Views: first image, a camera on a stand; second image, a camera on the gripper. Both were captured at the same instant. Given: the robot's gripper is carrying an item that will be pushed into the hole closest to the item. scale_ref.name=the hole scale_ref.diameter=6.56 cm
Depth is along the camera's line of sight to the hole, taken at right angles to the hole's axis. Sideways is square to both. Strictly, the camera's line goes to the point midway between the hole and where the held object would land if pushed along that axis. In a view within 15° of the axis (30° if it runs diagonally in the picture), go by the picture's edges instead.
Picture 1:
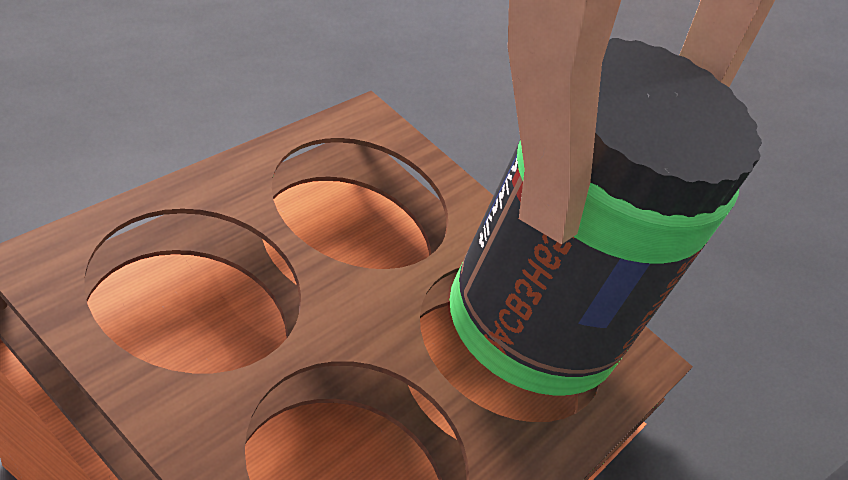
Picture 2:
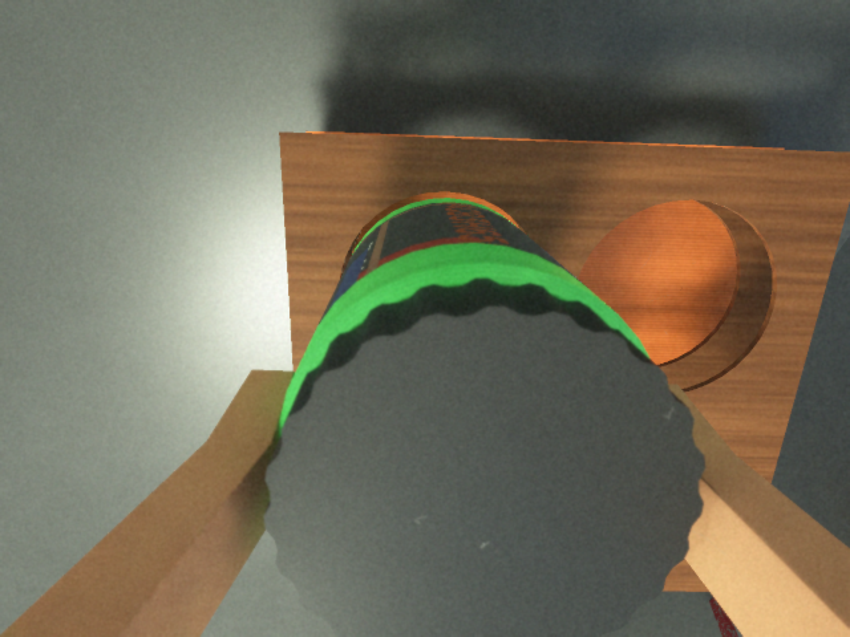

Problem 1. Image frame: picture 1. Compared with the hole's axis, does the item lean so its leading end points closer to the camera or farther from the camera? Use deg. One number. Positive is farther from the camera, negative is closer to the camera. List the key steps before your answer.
Leading end at (533,322)
50 mm back along its center line: (595,218)
If it were straight, that would be at (598,217)
The difference has a component of 3.4 px closer to the camera
At about 2.09 px/mm, that's 3.4 / 2.09 = 1.6 mm
Its tail end leans asin(1.6 / 50) = 2° that way, so its leading end points farther from the camera
Final answer: 2
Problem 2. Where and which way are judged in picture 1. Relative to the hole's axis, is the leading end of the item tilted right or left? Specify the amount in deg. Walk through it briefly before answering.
Leading end at (533,322)
50 mm back along its center line: (595,218)
If it were straight, that would be at (598,217)
The difference has a component of 2.4 px left
At about 3.49 px/mm, that's 2.4 / 3.49 = 0.7 mm
Its tail end leans asin(0.7 / 50) = 1° that way, so its leading end points right
Final answer: 1° right
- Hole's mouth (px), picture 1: (513,337)
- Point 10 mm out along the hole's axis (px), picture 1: (524,319)
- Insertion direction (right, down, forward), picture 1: [-0.30, 0.67, 0.68]
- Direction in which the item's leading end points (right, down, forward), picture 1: [-0.27, 0.66, 0.70]
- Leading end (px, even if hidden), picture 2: (443,298)
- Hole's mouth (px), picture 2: (442,296)
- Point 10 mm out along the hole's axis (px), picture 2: (443,306)
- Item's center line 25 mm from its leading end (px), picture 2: (449,328)
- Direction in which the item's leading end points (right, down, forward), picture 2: [-0.05, -0.32, 0.95]
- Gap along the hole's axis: 12.2 mm
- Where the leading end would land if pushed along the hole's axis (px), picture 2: (442,287)
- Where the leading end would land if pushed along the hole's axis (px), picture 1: (520,344)
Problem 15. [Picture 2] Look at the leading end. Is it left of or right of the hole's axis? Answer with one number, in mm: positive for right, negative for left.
0.3
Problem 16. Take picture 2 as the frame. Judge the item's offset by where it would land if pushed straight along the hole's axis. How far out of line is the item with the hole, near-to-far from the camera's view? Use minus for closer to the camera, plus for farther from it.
-3.2 mm
